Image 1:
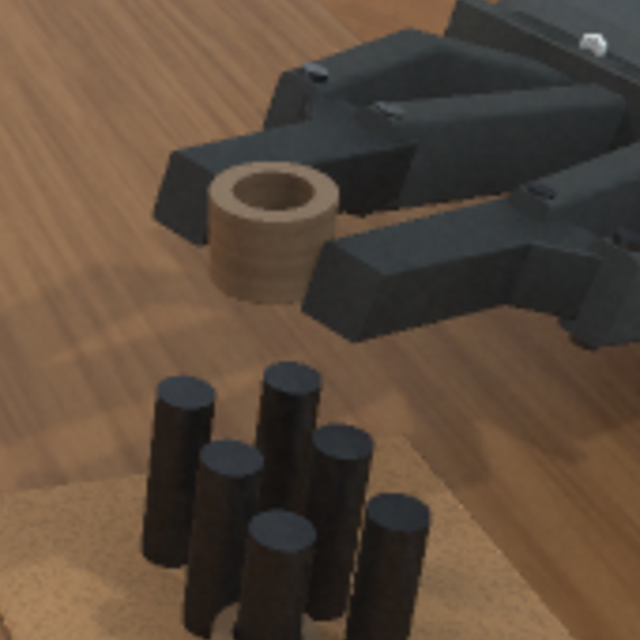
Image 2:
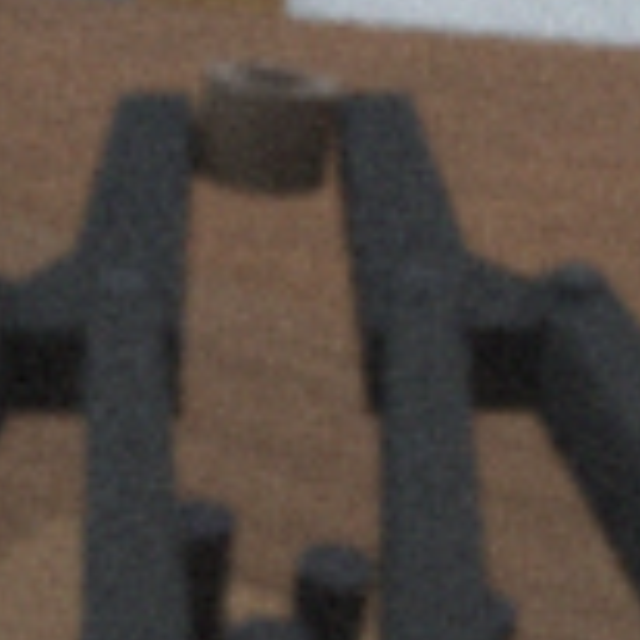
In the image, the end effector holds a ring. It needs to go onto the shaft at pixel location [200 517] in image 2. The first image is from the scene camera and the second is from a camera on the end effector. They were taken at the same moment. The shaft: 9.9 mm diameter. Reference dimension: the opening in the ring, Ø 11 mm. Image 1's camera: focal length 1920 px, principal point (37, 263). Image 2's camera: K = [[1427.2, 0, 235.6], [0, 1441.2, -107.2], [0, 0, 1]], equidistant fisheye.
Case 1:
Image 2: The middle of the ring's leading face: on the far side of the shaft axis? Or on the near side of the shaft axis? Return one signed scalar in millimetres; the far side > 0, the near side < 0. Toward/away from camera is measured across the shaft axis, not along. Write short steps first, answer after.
Image 2: bottom at (258, 177), shaft at (200, 517)
Image 1: bottom at (270, 274), shaft at (282, 530)
Let g be the gap along the axis, d the offset away from image 2's camera, and s the offset to the right in image 2
s ≈ 2.6 mm
In image 2 it looks 42.3 mm out along the axis: 0.85 g + 0.53 d = 42.3
In image 1 it looks 33.9 mm out along the axis: 0.81 g - 0.48 d + 0.35 s = 33.9
Solving: g = 45.1 mm, d = 7.4 mm
Final answer: 7.4
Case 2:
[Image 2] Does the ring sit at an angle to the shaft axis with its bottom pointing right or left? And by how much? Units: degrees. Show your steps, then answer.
Bottom at (258, 177)
10 mm back along its center line: (270, 99)
If it were straight, that would be at (266, 100)
The difference has a component of 3.4 px right
At about 8.12 px/mm, that's 3.4 / 8.12 = 0.4 mm
Its tail end leans asin(0.4 / 10) = 2° that way, so its bottom points left
Final answer: left, 2°
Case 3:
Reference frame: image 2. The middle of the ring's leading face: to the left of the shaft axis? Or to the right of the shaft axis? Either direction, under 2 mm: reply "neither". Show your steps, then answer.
Bottom at (258, 177), shaft at (200, 517)
Gap along the axis ≈ 45.3 mm
Pushed straight on, it lands at (222, 490)
Its miss has a component of 19.5 px right
Scale that way ≈ 7.55 px/mm
Offset = 19.5 / 7.55 = 2.6 mm
Final answer: right
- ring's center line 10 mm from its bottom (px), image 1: (273, 209)
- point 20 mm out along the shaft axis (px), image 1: (298, 418)
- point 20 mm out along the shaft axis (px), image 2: (214, 383)
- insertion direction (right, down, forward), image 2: [-0.10, 0.99, 0.13]
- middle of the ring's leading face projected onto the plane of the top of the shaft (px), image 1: (236, 541)
